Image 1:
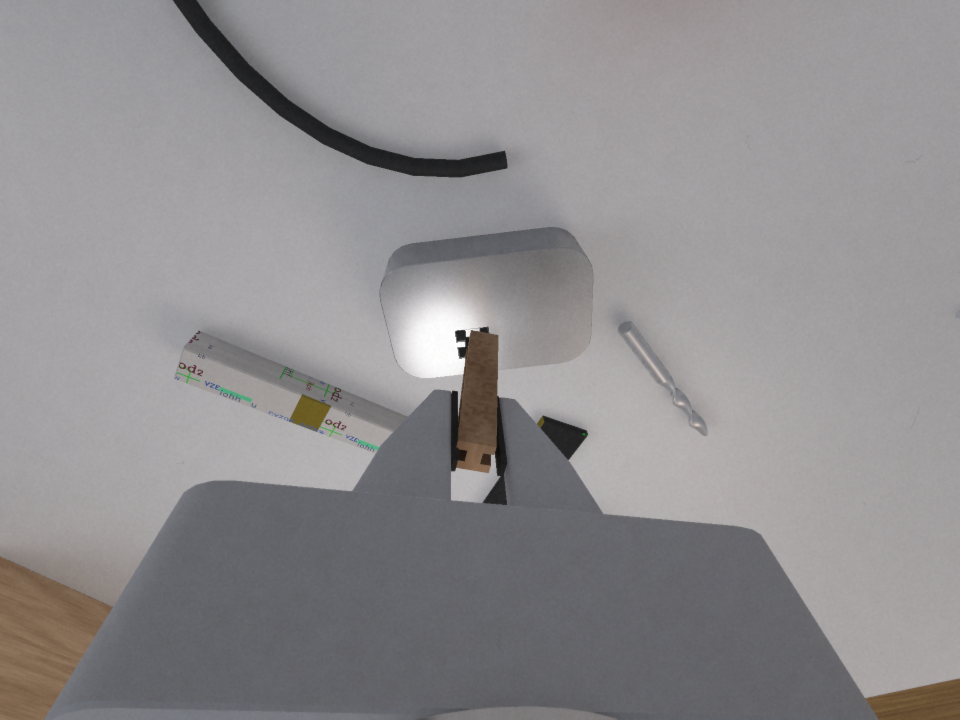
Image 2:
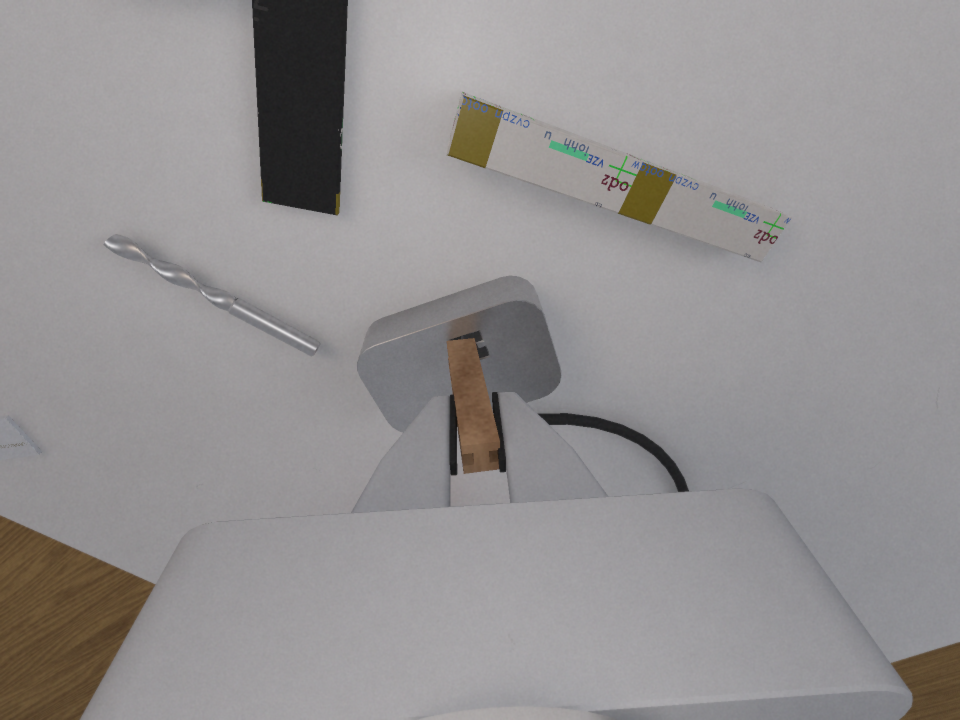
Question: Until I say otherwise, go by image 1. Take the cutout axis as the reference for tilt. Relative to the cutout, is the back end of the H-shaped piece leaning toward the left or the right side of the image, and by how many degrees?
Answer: Toward the left side, 5 degrees

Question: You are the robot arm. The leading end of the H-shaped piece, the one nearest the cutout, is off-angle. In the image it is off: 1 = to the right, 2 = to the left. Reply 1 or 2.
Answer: 1

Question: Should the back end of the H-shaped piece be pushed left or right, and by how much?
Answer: Right, 5°

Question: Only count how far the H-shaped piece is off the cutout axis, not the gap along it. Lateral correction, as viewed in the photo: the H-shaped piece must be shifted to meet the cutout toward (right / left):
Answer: Left

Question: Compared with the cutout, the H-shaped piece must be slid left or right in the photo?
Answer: Left

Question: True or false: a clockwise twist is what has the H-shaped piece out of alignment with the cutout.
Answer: True
